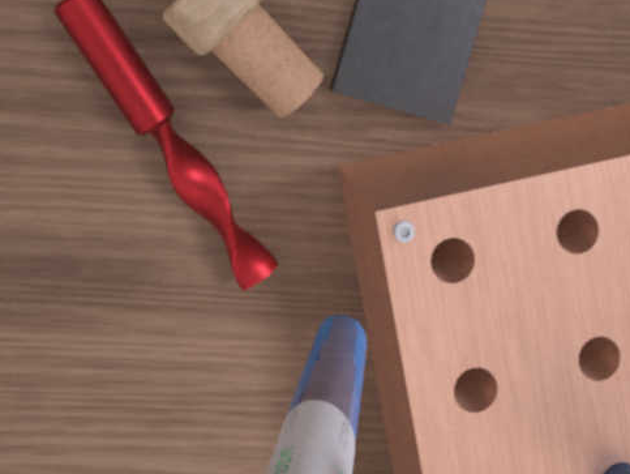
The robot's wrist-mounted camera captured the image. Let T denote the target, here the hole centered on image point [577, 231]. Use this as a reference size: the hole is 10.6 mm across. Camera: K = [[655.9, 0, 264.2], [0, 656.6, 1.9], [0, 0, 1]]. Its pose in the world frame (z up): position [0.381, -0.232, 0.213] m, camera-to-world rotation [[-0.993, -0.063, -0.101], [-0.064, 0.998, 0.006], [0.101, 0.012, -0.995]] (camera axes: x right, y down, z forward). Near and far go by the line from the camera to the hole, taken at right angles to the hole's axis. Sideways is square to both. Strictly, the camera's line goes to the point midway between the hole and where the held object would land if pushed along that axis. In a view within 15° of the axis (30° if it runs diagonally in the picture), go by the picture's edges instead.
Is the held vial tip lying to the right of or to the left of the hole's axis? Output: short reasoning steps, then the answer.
Tip at (341, 339), hole at (577, 231)
Gap along the axis ≈ 17.5 mm
Pushed straight in, it lands at (324, 299)
Its miss has a component of 230.2 px left
Scale that way ≈ 4.38 px/mm
Offset = 230.2 / 4.38 = 52.6 mm
Answer: Left
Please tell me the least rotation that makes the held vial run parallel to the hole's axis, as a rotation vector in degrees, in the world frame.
[-9, -17, 0]
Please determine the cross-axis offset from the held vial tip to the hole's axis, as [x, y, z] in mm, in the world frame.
[-59.0, -16.8, 0.0]
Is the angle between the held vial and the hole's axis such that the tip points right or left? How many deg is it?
5 deg right
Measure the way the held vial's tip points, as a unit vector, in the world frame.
[-0.30, 0.16, -0.94]
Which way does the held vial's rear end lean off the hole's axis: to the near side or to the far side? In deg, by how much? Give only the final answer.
19 deg to the near side
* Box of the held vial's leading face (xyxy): [319, 315, 364, 364]
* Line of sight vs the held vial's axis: 18 deg
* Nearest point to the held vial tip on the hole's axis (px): (626, 261)
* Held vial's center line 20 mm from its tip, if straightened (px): (367, 402)
